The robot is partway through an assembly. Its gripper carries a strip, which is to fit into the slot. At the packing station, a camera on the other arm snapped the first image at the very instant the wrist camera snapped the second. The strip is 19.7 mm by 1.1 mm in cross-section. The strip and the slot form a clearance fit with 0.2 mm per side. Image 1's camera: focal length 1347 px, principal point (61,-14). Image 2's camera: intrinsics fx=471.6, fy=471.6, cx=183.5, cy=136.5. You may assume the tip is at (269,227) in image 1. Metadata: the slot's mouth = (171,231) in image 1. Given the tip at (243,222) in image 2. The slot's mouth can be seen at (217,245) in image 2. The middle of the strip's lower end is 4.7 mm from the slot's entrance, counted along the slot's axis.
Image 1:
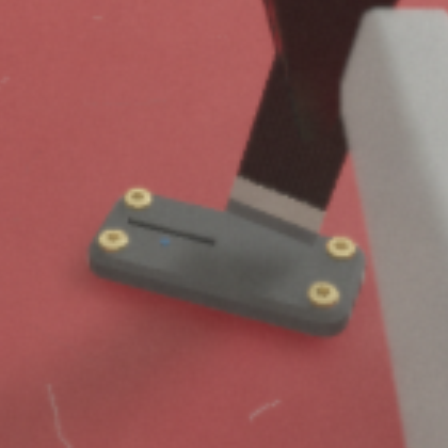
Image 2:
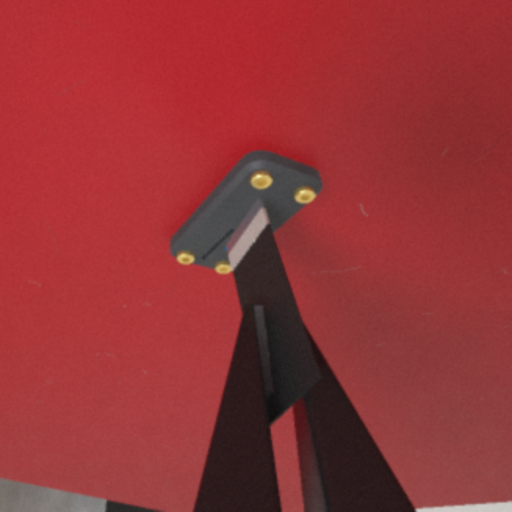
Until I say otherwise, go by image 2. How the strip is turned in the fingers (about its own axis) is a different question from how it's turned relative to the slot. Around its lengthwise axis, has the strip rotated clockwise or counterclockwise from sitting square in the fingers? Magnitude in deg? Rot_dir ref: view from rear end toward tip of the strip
Clockwise, 25°
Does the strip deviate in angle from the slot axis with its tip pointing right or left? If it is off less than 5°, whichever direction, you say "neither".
Left
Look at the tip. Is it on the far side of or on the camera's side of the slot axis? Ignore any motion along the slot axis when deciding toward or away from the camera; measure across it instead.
Camera's side
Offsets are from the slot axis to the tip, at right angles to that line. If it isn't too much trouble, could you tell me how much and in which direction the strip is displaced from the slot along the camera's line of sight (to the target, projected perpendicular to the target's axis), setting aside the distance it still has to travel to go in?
19.2 mm toward the camera
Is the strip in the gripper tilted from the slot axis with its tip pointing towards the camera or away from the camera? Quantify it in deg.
Away, 11°
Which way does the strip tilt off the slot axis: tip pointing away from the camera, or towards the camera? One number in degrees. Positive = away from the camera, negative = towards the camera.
11
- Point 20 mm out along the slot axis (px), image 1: (170,157)
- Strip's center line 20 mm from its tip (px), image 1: (293,157)
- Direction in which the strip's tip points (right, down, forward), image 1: [-0.16, 0.81, 0.57]
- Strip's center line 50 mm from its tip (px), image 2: (291,396)
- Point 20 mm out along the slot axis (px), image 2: (220,304)
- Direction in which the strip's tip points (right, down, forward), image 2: [-0.09, -0.55, 0.83]
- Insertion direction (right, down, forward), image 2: [0.00, -0.71, 0.70]
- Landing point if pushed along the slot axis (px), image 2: (241,209)
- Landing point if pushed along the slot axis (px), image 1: (268,244)
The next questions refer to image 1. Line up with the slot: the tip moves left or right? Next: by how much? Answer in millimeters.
Left, 20.7 mm
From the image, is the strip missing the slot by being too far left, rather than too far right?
No
